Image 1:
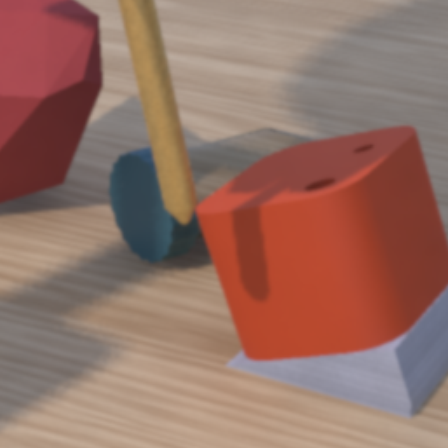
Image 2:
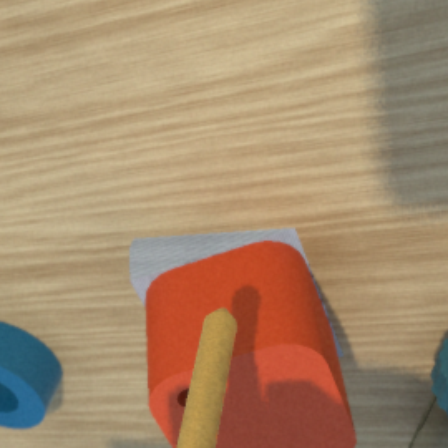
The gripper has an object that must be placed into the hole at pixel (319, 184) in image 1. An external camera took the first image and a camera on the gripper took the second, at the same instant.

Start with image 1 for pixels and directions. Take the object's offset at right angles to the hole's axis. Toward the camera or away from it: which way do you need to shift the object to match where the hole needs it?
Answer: Away

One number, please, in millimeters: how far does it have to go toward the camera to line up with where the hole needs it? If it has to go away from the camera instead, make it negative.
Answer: -13 mm

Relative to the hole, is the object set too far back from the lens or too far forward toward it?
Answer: Too far forward toward the lens, 13 mm.

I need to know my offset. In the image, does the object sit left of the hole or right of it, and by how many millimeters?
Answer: Left of it, 28 mm

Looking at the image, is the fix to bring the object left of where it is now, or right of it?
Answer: The fix is to bring it right.

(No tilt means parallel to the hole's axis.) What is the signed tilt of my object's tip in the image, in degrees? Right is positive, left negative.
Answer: -6.4°

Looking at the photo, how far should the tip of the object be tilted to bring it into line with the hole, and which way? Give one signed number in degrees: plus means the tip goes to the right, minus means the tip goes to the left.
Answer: 6.4°

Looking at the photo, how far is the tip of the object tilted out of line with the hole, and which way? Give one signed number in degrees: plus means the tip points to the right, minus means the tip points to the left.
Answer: -6.4°

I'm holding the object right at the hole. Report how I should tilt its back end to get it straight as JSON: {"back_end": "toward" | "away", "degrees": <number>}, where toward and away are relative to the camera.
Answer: {"back_end": "away", "degrees": 10.3}

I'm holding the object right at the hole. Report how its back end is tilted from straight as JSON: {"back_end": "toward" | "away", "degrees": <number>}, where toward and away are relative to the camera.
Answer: {"back_end": "toward", "degrees": 10.3}
